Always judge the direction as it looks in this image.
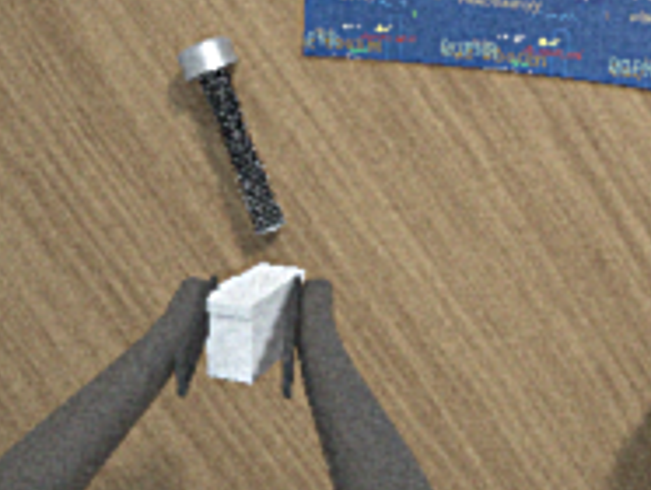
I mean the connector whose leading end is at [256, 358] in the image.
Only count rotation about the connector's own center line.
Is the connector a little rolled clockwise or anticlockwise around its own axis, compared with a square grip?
clockwise
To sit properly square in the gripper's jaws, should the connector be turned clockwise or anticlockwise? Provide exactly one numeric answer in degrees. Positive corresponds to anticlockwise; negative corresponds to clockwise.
21
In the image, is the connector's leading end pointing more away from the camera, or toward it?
away
